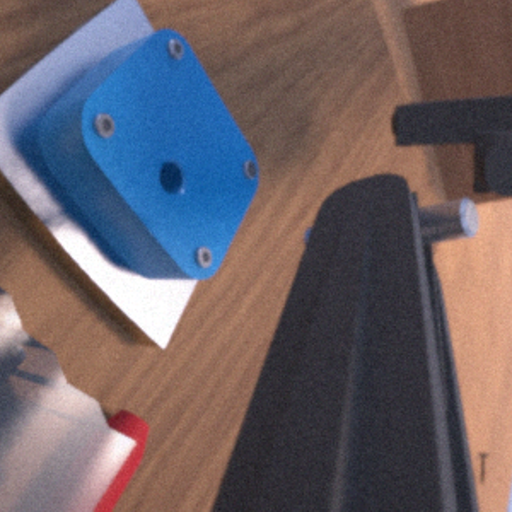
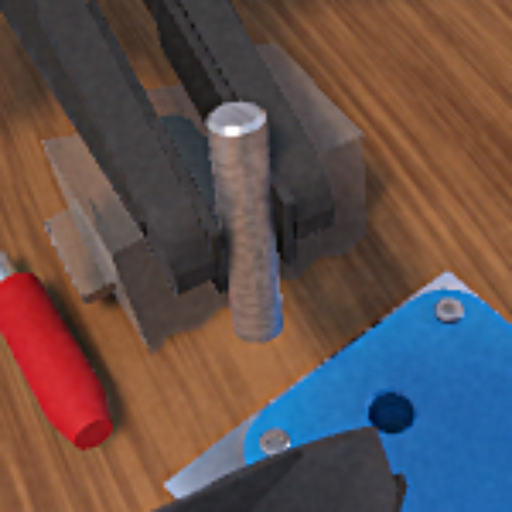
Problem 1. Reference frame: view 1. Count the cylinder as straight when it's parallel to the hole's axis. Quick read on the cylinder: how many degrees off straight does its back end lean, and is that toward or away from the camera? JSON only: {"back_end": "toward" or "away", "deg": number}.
{"back_end": "toward", "deg": 10}

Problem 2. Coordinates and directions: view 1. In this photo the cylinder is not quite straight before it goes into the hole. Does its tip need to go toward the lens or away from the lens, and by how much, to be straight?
Toward the lens, 10°

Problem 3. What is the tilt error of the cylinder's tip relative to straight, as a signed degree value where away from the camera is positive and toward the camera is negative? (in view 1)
+10°

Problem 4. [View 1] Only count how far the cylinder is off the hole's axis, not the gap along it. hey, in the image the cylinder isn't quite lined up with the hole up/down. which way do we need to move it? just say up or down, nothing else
up

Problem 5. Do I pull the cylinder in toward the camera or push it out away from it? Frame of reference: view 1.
Pull it in toward the camera, 3.5 mm.

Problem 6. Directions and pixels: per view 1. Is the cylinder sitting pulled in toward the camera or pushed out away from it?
Pushed out away from the camera, 3.5 mm.

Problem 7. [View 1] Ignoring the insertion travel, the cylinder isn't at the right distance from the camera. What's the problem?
It's too far from the camera.

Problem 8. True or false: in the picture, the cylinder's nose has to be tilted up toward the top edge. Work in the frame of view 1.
True

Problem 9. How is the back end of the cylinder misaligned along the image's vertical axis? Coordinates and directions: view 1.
Tilted up

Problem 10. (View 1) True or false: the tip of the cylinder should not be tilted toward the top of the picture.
False
